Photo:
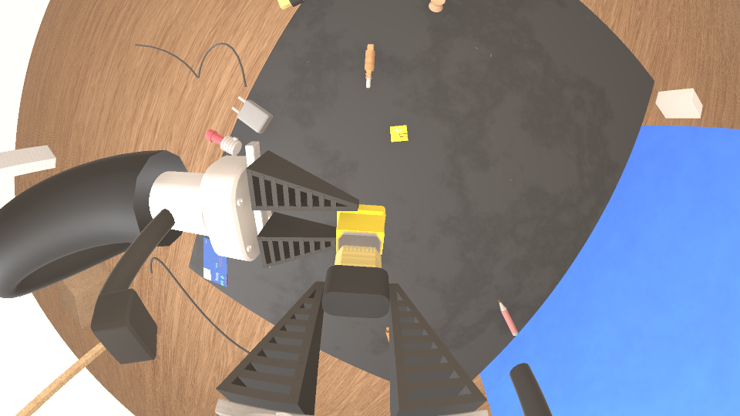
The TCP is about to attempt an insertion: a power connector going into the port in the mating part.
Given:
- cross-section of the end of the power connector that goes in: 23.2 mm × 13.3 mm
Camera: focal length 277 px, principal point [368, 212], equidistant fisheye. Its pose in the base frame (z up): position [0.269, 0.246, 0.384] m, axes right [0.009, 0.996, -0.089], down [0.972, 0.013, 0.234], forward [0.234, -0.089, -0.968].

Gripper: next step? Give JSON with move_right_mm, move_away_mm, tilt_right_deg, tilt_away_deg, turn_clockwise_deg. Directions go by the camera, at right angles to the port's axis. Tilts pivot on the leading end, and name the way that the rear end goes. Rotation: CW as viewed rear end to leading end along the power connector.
{"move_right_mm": 0.1, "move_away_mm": 0.0, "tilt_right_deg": 0, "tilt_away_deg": 0, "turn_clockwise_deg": 0}

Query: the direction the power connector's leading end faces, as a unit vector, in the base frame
[-0.30, -0.07, -0.95]

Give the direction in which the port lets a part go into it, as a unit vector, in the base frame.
[-0.30, -0.07, -0.95]
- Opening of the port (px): [359, 242]
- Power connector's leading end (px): [358, 256]
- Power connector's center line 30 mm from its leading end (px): [356, 299]
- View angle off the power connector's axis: 40.2 degrees
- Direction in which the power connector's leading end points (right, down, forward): [0.01, -0.52, 0.86]
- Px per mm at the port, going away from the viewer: 1.4
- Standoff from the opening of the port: 11.2 mm
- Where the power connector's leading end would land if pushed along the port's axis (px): [359, 242]
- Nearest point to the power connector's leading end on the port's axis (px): [358, 256]
